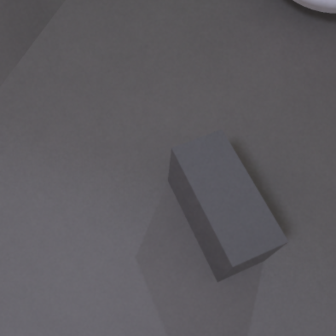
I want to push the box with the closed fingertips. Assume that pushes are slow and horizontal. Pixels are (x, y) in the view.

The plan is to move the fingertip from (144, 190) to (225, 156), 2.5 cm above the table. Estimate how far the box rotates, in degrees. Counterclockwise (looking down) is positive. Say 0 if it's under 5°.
-53

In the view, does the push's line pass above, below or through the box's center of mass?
Above it

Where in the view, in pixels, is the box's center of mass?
(219, 206)

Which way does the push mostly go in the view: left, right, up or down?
right
